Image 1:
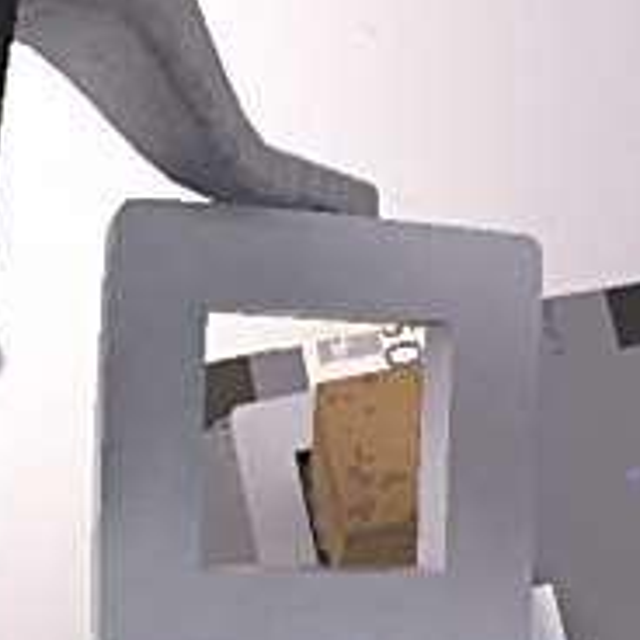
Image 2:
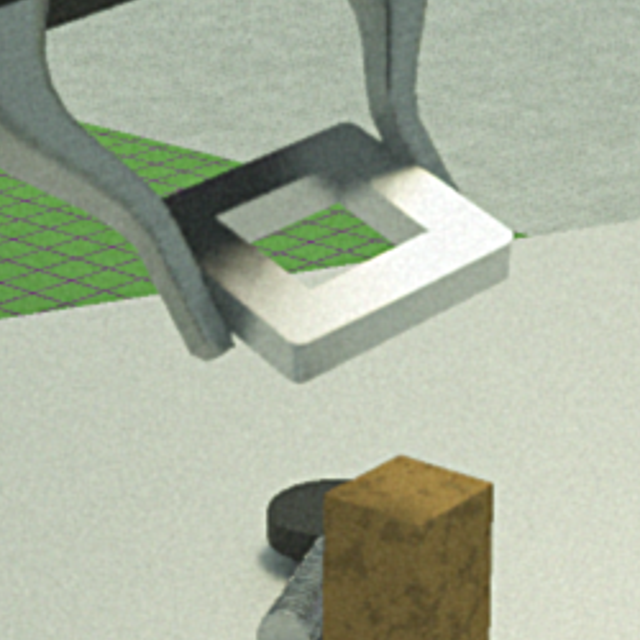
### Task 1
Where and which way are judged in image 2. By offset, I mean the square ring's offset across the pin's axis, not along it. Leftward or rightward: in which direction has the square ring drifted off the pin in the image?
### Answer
Leftward
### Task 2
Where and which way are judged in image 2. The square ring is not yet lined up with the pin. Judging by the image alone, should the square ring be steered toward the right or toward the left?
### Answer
Toward the right
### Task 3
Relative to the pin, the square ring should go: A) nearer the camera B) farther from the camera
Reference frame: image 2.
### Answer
A
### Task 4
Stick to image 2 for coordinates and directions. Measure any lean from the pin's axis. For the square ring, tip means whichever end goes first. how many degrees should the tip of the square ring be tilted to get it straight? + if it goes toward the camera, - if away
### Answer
+18°
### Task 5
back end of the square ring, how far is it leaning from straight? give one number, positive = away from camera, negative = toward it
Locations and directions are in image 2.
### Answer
-18°
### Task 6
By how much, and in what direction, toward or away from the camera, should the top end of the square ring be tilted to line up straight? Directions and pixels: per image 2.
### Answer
18° away from the camera
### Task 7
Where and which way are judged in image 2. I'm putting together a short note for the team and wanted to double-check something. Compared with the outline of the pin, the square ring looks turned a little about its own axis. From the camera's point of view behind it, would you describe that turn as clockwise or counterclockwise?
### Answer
Clockwise
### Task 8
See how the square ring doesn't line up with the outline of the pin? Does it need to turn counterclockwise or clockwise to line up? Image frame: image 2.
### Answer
counterclockwise
